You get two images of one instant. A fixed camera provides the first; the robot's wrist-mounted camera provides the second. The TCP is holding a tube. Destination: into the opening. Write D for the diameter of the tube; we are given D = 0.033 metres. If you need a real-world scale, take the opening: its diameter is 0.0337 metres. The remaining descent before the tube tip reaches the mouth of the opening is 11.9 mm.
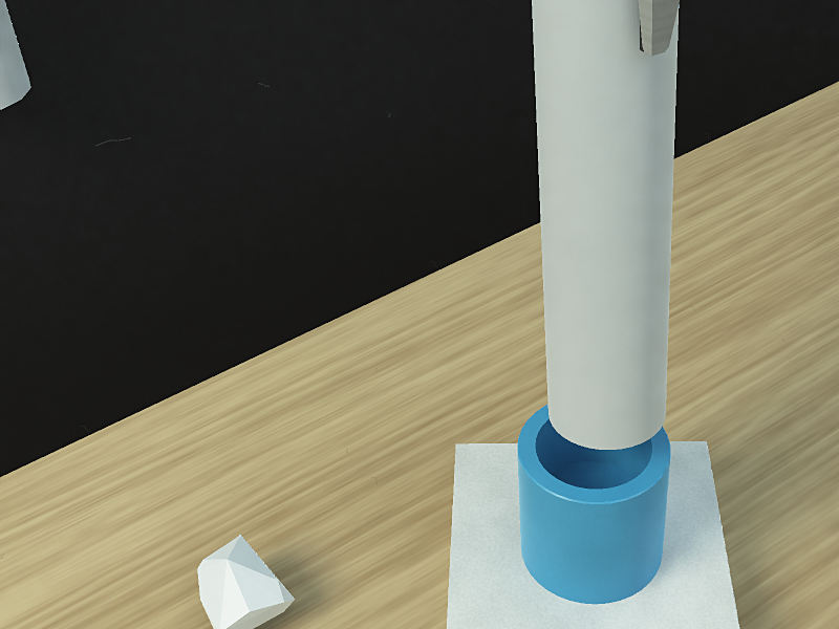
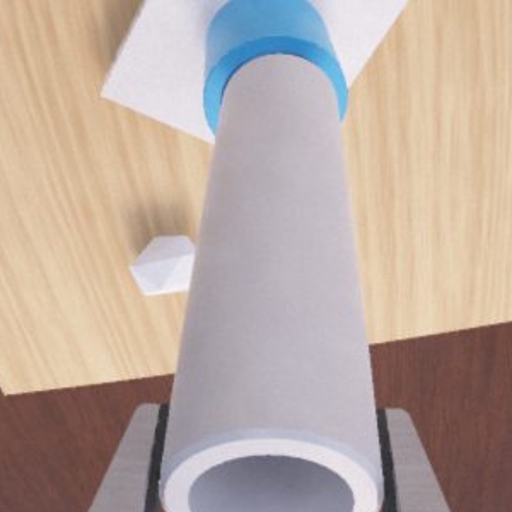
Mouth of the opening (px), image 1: (593, 445)
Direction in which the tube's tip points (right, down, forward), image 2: [-0.01, -0.61, 0.79]
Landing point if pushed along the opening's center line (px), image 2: (276, 89)
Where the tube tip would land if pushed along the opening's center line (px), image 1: (605, 440)
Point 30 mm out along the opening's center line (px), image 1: (595, 369)
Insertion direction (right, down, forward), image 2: [-0.10, -0.63, 0.77]
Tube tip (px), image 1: (606, 411)

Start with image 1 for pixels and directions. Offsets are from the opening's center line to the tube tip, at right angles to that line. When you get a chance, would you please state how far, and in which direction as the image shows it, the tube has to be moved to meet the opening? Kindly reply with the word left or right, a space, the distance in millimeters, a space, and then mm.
left 3.5 mm

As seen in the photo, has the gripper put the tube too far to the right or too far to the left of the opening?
It has put it too far to the right.

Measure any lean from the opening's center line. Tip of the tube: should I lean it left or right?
Left.

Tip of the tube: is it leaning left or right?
Right.
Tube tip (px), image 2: (279, 107)
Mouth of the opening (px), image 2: (276, 102)
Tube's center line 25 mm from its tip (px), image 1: (606, 340)

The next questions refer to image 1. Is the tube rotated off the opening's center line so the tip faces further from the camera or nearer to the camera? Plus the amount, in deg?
5° nearer
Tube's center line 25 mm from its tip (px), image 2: (278, 148)
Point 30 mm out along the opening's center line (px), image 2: (284, 151)
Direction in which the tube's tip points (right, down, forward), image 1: [0.09, 0.82, 0.56]

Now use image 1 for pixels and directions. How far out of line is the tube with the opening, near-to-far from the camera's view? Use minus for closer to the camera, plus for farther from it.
+2.2 mm

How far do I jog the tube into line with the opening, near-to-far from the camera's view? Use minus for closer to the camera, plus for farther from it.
-2.2 mm
